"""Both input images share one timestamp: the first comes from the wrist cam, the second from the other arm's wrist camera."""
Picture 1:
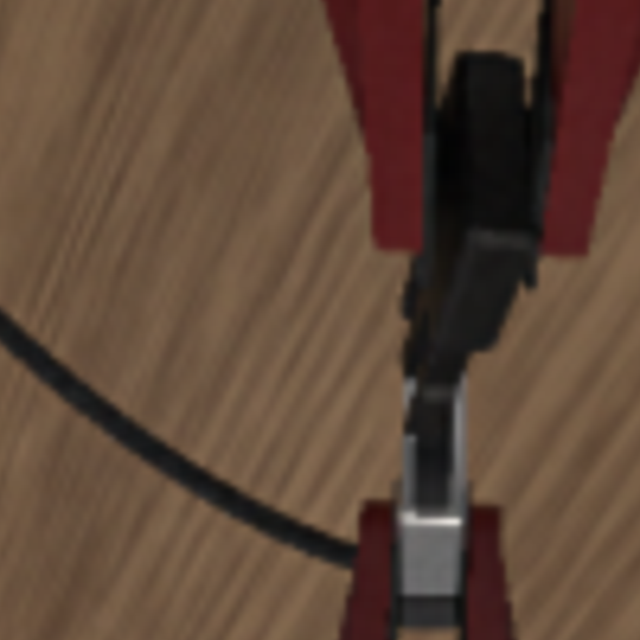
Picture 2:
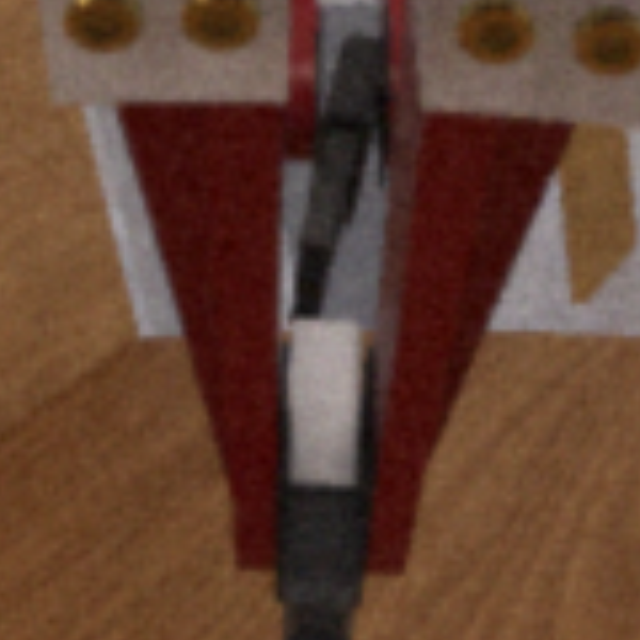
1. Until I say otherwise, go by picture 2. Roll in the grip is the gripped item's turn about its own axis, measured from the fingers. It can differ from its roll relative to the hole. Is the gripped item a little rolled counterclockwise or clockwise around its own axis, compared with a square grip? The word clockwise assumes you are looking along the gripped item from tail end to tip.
Counterclockwise

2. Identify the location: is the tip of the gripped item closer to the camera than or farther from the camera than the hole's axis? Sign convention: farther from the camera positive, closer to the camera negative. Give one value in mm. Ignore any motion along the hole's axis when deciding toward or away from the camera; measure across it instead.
0

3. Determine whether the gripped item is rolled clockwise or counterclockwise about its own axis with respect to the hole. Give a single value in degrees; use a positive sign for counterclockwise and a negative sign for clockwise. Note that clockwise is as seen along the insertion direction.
+4

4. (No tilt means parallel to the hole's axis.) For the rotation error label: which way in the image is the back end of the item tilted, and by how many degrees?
Right, 9°

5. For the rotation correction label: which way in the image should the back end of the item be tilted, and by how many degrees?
Left, 9°
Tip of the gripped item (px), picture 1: [419, 369]
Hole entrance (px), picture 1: [434, 434]
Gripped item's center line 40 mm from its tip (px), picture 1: [484, 177]
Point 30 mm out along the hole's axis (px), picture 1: [438, 313]
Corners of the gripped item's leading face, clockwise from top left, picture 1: [398, 304], [433, 306], [440, 437], [403, 436]
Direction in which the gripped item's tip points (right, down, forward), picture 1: [-0.18, 0.31, 0.93]
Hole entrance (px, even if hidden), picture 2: [322, 377]
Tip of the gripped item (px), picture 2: [308, 287]
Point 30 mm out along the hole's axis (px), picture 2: [324, 222]
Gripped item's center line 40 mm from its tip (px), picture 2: [352, 113]
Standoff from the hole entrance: 17 mm
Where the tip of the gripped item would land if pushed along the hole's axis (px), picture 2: [306, 377]
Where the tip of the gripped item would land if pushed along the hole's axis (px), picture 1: [418, 432]

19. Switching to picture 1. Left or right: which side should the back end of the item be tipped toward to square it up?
Left

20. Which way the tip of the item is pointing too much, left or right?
It points too much to the left.
